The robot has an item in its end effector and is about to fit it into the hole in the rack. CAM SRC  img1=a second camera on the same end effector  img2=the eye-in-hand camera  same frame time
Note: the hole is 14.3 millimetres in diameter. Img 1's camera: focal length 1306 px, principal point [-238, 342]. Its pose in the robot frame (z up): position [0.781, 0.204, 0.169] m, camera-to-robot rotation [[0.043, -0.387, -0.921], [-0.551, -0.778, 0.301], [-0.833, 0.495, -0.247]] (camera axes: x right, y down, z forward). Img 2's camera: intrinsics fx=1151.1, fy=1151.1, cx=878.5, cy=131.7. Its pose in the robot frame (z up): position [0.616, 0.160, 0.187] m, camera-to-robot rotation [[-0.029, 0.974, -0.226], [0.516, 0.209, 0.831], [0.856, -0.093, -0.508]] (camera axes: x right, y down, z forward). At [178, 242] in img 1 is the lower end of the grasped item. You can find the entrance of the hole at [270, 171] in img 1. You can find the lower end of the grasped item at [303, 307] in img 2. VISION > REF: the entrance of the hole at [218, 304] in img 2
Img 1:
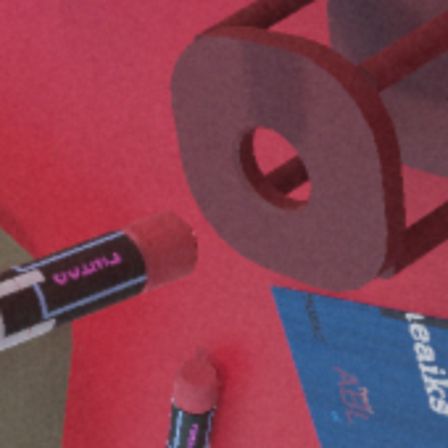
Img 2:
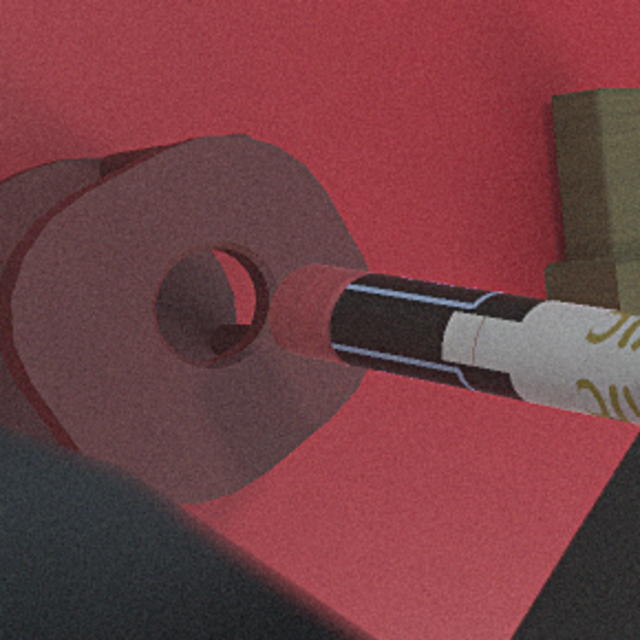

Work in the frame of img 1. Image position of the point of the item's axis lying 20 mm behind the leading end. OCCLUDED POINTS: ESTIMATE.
[70, 283]

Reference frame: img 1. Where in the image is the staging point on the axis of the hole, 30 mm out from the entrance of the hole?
[123, 263]

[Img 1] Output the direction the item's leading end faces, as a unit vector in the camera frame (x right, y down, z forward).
[0.89, -0.33, 0.32]

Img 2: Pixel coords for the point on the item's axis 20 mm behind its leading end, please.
[433, 331]

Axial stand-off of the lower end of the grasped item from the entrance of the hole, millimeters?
21 mm

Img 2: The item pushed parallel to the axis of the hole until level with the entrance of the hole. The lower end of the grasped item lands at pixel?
[202, 310]

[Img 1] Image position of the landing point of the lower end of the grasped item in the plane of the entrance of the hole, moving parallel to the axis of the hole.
[280, 177]

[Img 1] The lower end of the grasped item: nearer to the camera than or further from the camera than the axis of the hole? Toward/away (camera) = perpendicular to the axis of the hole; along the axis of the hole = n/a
Nearer

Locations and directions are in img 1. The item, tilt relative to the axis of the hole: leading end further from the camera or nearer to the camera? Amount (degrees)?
6° further

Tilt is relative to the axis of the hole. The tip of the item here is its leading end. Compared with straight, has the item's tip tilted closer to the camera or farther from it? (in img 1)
Farther from the camera.

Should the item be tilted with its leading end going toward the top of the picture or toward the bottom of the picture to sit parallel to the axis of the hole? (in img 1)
Up

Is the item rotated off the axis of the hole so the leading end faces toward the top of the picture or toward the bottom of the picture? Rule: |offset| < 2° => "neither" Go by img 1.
Down

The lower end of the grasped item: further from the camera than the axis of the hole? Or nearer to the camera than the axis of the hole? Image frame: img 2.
Nearer

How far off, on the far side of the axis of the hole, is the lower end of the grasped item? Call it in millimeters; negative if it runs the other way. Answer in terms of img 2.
-2
